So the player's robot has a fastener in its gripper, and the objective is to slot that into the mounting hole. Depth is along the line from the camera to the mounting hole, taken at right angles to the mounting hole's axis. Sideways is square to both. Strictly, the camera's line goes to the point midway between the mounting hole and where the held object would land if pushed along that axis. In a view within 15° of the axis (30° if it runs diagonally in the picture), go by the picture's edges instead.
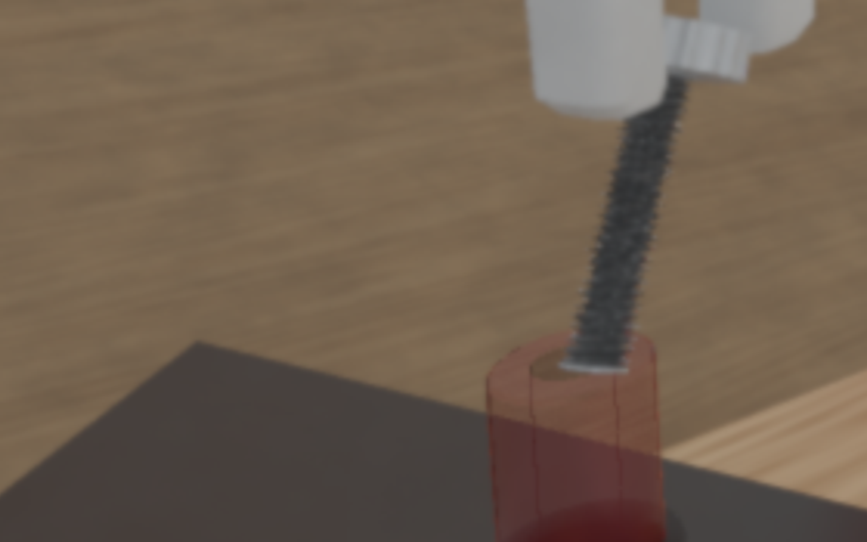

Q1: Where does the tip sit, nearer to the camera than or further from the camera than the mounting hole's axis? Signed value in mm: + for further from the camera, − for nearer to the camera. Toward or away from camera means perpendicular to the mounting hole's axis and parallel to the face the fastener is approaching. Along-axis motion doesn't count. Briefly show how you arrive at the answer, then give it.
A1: Tip at (593, 370), mounting hole at (571, 361)
Gap along the axis ≈ 3.5 mm
Pushed straight in, it lands at (596, 414)
Its miss has a component of 57.7 px nearer to the camera
Scale that way ≈ 6.13 px/mm
Offset = 57.7 / 6.13 = 9.4 mm
Answer: -9.4
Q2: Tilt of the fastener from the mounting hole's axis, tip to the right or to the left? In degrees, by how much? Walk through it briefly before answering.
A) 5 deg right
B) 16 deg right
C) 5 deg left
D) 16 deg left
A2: Tip at (593, 370)
20 mm back along its center line: (658, 96)
If it were straight, that would be at (578, 109)
The difference has a component of 83.1 px to the right
At about 14.75 px/mm, that's 83.1 / 14.75 = 5.6 mm
Its back end leans asin(5.6 / 20) = 16° that way, so its tip points to the left
Answer: D
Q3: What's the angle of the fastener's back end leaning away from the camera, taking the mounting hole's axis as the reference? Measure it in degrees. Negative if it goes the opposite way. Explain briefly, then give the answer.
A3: If it were straight, the fastener would be seen about 64° from end-on
It's seen about 86° from end-on
Its back end leans 86 - 64 = 22° further from the camera, so its tip points nearer to the camera
Answer: 22
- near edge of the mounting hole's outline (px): (572, 379)
